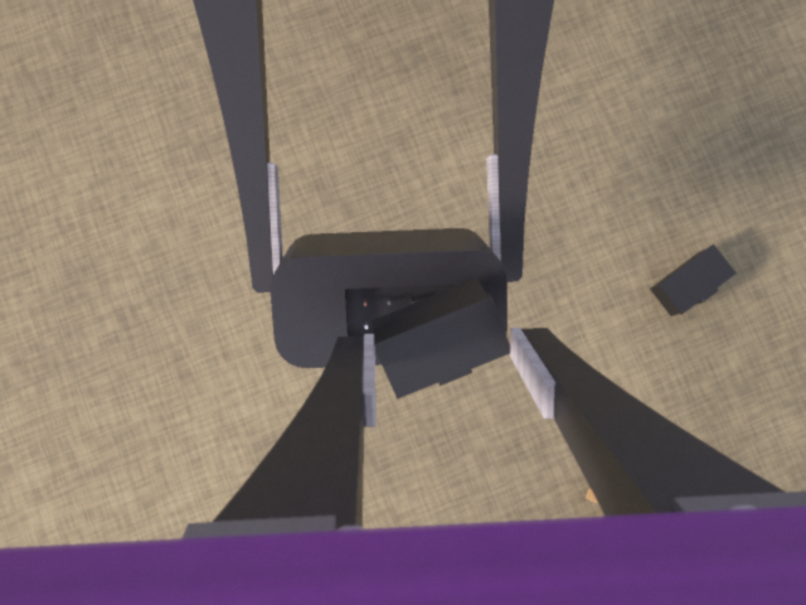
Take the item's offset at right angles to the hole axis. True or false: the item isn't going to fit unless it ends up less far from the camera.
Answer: True
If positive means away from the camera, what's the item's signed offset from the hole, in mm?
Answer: +2 mm
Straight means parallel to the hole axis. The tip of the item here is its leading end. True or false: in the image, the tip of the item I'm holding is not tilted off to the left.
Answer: False
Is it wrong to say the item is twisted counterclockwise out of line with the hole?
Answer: No
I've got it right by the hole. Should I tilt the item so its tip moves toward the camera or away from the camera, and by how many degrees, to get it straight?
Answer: Tip away from the camera, 7.7°
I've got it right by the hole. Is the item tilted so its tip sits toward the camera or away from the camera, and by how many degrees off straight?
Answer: Tip toward the camera, 7.7°
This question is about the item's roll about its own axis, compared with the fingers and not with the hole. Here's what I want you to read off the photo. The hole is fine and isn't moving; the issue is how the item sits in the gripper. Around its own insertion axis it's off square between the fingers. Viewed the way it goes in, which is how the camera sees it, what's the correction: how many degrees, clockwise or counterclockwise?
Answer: 19.6 degrees clockwise
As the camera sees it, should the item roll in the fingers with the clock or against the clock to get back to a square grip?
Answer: with the clock
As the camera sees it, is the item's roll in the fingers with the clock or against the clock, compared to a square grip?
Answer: against the clock
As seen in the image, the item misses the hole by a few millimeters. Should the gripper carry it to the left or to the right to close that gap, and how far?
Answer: To the left, 7 mm
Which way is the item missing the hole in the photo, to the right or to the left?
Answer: It's missing it to the right.
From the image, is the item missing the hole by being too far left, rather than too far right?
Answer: No
